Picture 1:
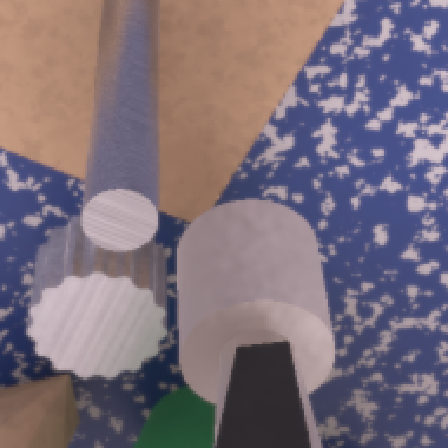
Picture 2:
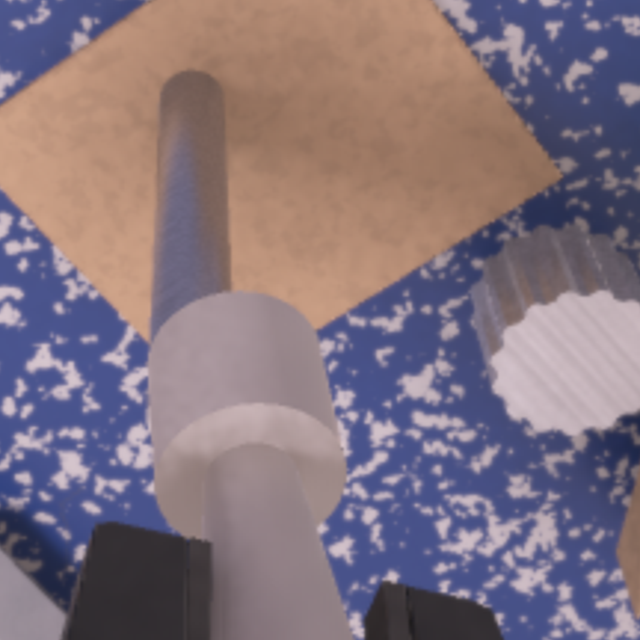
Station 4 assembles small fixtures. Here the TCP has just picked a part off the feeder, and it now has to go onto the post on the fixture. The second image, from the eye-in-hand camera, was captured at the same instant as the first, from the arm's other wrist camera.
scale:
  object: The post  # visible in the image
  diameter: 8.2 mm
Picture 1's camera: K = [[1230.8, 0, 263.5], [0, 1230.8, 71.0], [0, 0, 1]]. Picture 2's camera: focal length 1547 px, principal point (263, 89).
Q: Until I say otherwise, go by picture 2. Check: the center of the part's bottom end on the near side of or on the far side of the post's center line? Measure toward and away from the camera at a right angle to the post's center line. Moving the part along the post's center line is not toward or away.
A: near side
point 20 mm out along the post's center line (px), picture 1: (113, 351)
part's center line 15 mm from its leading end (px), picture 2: (252, 489)
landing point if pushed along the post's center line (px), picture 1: (242, 200)
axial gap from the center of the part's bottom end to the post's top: 9 mm
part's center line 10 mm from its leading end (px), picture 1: (254, 325)
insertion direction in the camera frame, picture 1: [-0.07, -0.50, 0.86]
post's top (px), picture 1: (119, 220)
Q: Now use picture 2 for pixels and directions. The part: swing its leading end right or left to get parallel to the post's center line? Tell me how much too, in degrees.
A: right, 3.6 degrees
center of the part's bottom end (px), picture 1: (247, 252)
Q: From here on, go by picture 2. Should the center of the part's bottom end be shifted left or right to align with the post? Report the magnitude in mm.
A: left, 4 mm
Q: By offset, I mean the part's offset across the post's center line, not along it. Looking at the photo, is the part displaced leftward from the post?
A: No
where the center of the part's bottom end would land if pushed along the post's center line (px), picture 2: (231, 298)
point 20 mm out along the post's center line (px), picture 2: (191, 581)
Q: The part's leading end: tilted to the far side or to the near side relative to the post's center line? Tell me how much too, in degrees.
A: near side, 1.1 degrees
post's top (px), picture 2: (191, 417)
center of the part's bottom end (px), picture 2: (234, 361)
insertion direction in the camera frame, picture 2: [-0.04, -0.45, 0.89]
